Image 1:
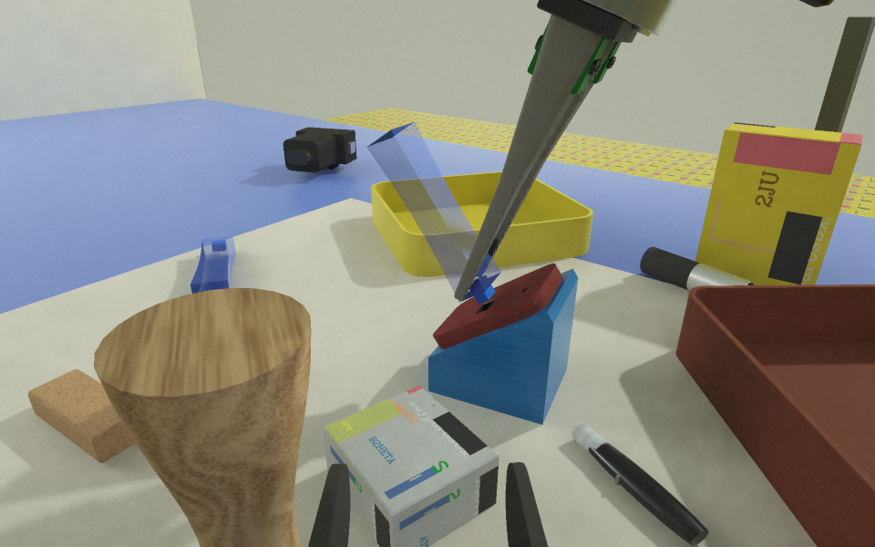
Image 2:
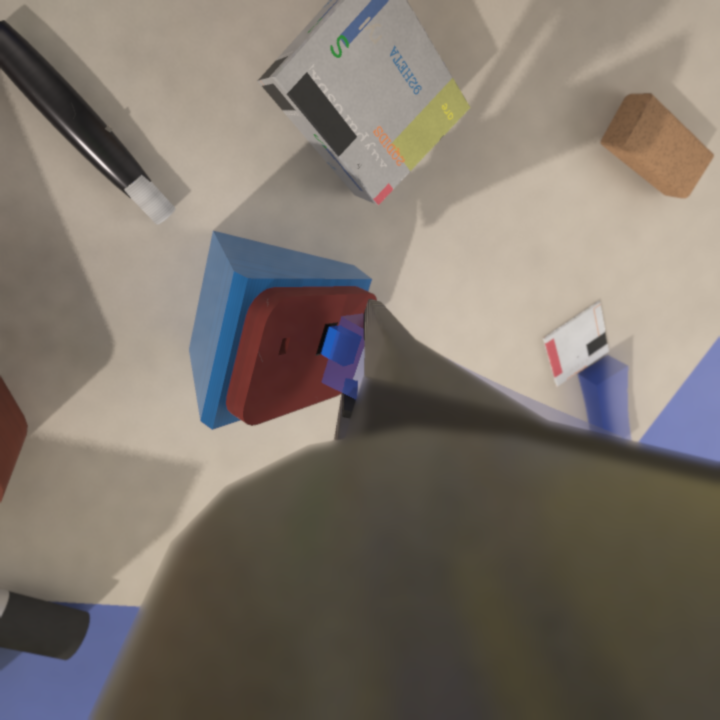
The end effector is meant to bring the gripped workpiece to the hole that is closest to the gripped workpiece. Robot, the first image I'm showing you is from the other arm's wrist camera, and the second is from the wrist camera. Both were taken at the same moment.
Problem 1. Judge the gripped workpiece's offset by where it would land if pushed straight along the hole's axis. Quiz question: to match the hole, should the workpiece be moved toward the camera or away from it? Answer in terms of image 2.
Away from it
